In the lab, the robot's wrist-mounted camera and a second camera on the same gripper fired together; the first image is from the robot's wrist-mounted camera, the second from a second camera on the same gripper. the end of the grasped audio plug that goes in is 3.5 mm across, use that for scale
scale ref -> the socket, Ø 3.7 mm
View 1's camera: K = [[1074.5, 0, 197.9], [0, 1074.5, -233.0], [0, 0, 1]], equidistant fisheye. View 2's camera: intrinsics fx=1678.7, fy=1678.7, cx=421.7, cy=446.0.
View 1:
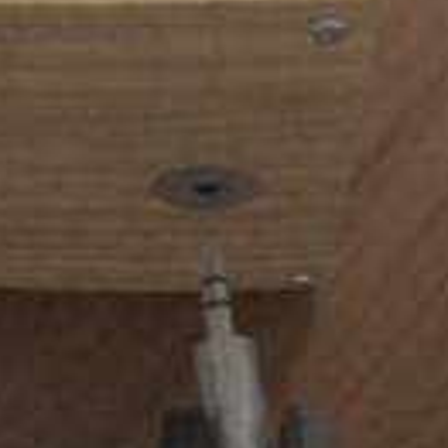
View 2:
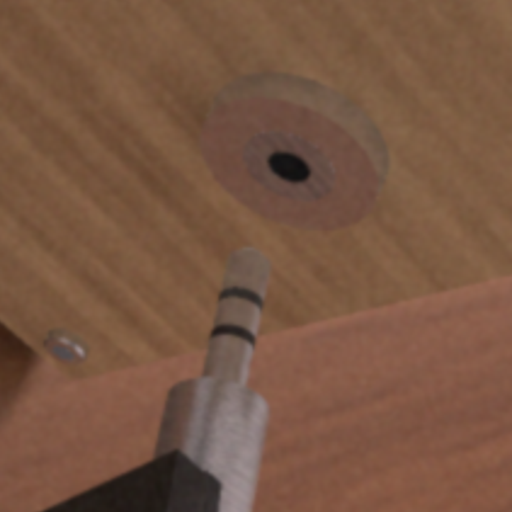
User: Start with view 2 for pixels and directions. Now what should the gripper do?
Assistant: Tilt the grasped audio plug's back end 9.3° left, pivoting on its tip. Then push it straight in.
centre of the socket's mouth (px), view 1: (207,188)
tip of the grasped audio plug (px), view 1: (208,254)
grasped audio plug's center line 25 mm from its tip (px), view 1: (235,427)
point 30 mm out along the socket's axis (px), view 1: (208,398)
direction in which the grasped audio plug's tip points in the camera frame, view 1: [-0.12, -0.59, 0.80]
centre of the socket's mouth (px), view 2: (289,166)
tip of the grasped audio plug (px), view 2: (250,257)
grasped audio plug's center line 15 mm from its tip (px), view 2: (216,417)
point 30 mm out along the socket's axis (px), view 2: (160,463)
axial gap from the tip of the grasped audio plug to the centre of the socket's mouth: 9.8 mm
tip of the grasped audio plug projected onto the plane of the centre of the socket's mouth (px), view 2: (289,167)
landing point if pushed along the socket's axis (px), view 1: (208,188)
